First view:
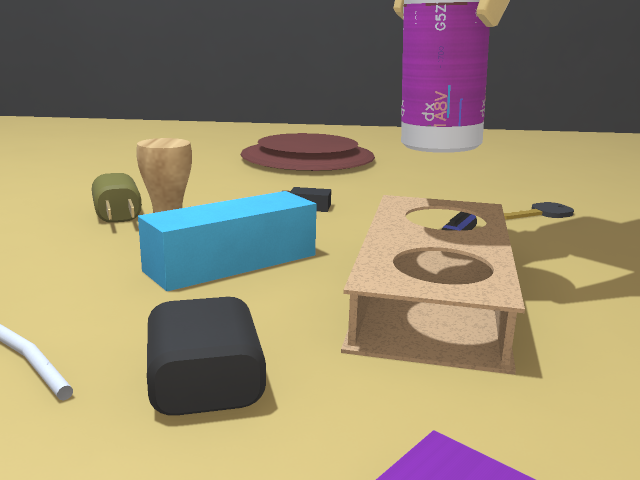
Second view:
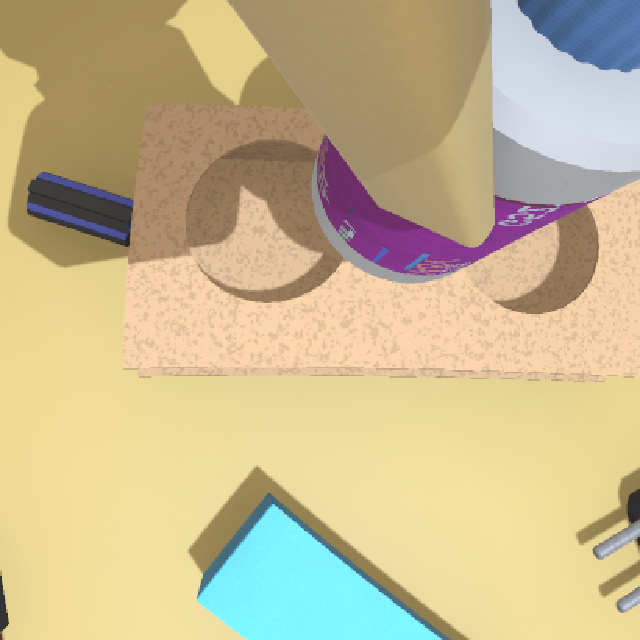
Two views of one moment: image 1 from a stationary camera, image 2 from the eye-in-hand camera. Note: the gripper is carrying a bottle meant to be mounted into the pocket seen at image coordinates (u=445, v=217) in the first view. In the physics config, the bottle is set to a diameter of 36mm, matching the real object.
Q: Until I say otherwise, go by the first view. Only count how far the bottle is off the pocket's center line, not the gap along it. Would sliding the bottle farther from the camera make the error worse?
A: No

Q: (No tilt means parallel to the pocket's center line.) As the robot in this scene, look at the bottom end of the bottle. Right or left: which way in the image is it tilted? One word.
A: right

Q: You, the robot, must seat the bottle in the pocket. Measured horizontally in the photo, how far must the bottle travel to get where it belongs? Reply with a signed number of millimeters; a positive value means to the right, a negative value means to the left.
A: +5.4 mm

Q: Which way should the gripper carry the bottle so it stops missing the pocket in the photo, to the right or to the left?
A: It should carry it to the right.

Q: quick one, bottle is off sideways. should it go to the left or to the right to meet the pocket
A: to the right
